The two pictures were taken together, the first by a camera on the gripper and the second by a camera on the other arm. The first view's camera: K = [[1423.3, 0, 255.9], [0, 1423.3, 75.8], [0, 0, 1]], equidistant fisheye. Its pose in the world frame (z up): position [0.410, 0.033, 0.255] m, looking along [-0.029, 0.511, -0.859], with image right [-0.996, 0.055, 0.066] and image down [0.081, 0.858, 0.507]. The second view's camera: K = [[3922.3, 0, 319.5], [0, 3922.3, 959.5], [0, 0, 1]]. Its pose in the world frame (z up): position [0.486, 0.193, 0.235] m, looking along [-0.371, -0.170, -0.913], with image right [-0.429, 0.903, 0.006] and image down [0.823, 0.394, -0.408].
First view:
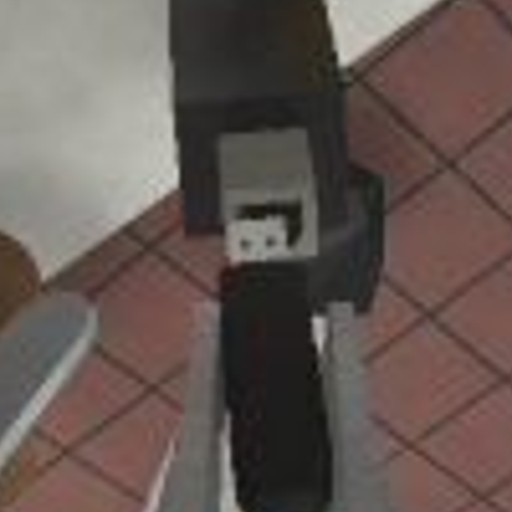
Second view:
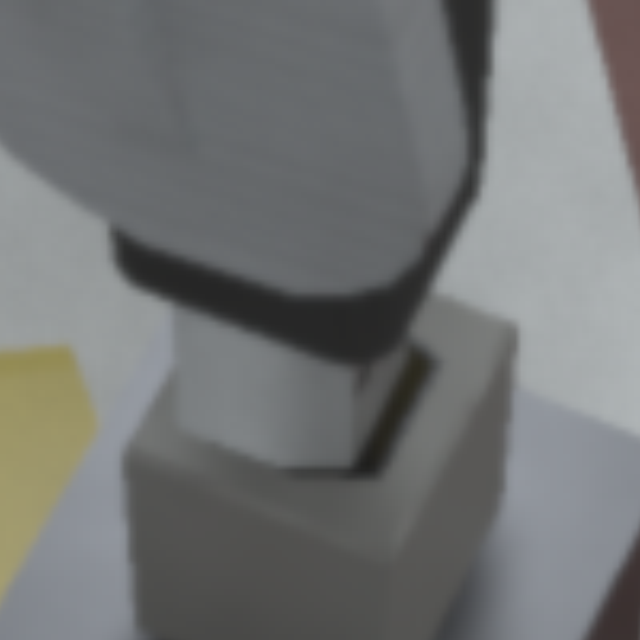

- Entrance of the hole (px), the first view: (270, 227)
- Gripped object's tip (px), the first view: (256, 239)
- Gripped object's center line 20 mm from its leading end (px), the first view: (267, 332)
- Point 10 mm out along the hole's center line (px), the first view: (276, 270)
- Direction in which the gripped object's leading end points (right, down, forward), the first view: [-0.07, -0.51, 0.86]
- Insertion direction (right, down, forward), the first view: [-0.07, -0.51, 0.86]
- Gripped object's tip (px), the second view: (297, 387)
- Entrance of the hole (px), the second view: (322, 384)
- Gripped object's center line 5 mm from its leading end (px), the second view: (297, 320)
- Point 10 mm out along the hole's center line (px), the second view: (323, 249)
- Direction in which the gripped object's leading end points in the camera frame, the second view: [-0.01, 0.41, 0.91]
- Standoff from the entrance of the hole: 2.8 mm
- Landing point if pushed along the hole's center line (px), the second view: (297, 423)
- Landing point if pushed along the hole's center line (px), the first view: (255, 227)
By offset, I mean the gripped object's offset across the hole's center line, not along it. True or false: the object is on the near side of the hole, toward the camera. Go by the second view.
True
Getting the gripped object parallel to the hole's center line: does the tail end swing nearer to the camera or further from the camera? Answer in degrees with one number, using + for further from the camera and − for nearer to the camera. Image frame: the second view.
0
